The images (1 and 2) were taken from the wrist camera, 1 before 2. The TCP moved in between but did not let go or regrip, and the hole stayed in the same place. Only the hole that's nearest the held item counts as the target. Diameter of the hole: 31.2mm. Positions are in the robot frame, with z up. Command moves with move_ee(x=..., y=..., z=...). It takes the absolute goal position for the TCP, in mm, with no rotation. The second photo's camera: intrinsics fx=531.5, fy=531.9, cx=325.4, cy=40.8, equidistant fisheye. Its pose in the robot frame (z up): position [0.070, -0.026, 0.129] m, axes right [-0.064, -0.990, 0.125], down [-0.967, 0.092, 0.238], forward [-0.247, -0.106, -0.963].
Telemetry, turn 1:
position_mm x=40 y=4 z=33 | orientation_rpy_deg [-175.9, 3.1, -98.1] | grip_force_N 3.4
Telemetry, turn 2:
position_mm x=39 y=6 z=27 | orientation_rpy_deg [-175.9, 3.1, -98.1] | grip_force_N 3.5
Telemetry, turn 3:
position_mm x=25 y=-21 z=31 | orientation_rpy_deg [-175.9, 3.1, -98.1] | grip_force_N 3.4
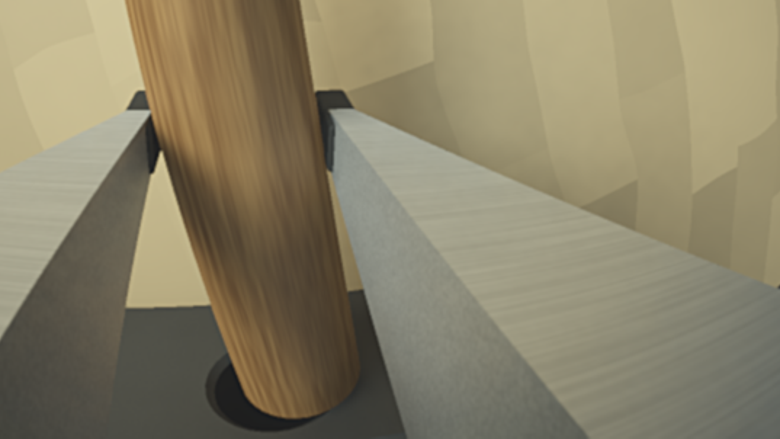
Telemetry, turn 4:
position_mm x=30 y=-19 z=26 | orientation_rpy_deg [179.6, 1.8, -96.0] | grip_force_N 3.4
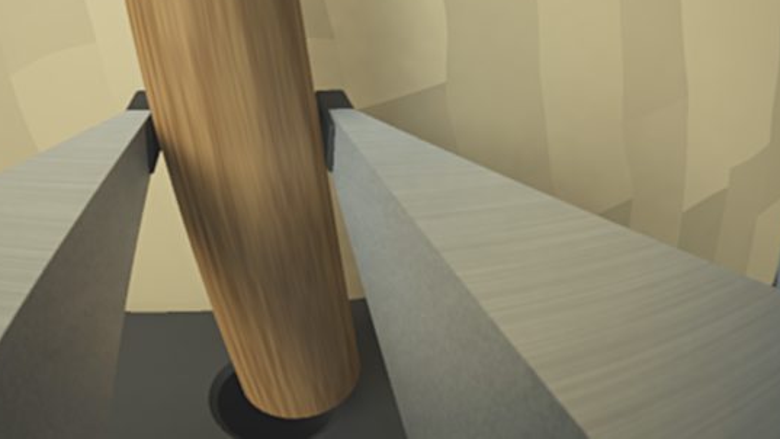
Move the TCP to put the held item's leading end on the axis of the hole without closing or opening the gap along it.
move_ee(x=30, y=-12, z=27)
